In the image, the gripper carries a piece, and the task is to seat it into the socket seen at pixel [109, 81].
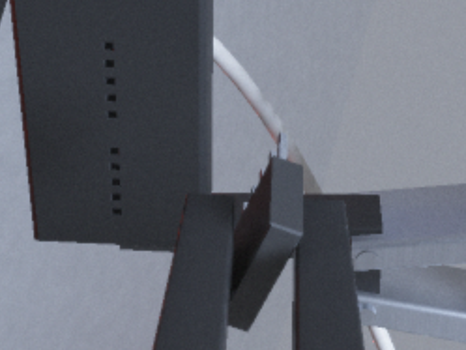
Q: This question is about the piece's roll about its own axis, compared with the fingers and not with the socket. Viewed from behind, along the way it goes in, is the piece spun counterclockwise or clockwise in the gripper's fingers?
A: clockwise
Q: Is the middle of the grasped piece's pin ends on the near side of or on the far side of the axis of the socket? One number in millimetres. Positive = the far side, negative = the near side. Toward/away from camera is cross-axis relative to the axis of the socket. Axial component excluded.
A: -5
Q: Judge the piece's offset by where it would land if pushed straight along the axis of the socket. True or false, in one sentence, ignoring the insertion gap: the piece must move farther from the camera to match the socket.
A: True, it must move farther from the camera.
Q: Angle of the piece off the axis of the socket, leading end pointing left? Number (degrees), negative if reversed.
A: 0
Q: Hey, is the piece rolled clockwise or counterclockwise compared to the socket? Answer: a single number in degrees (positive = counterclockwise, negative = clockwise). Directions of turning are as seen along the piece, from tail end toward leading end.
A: -21
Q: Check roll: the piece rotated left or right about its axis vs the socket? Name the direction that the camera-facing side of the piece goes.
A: Right
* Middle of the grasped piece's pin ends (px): [264, 171]
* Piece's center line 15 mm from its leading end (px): [260, 240]
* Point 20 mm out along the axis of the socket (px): [88, 157]
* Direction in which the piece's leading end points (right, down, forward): [0.05, -0.45, 0.89]
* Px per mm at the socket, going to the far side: 4.8
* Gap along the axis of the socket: 23 mm
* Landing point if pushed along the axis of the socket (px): [268, 83]
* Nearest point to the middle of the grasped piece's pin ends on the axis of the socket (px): [85, 168]
